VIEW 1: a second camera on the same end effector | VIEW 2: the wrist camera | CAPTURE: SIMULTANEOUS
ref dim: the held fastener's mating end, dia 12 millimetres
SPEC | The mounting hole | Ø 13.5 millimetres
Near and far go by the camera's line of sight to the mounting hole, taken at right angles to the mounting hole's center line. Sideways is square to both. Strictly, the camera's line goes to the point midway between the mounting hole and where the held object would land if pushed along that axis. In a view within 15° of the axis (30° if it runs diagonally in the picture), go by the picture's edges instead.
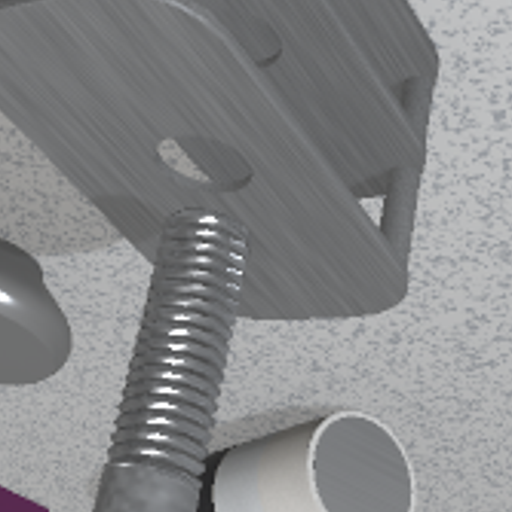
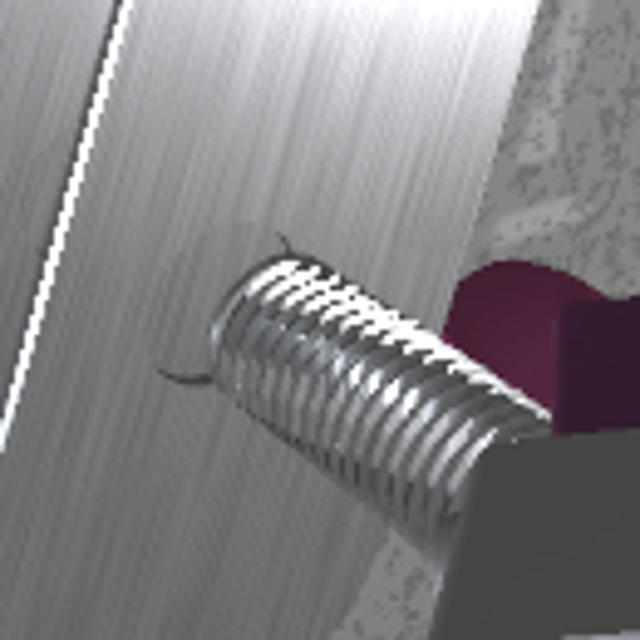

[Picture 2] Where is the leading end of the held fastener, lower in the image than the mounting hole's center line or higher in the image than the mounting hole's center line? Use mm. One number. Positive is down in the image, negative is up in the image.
-1.1

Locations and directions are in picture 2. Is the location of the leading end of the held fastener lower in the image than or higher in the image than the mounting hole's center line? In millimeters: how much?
1.1 mm higher

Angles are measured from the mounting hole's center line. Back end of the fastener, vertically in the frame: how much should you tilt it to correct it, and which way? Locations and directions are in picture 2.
3°, down

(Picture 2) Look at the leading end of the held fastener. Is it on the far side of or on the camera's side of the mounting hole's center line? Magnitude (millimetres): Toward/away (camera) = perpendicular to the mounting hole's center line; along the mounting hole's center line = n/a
2.8 mm to the camera's side

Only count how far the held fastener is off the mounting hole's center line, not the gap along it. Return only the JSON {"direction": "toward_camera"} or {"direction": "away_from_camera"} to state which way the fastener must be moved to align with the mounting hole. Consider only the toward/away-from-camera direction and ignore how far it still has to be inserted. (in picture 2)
{"direction": "away_from_camera"}
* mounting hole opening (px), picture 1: [202, 164]
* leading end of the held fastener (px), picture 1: [208, 229]
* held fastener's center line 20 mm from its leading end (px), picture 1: [176, 370]
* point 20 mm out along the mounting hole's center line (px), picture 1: [168, 293]
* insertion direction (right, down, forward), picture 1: [0.28, -0.78, 0.56]
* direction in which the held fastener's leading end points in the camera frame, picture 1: [0.26, -0.82, 0.52]
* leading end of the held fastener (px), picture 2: [271, 326]
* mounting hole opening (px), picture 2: [223, 304]
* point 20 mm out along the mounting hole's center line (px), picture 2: [361, 426]
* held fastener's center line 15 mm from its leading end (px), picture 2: [387, 410]
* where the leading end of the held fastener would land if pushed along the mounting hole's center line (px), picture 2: [212, 274]
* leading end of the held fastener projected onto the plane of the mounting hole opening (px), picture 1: [222, 173]
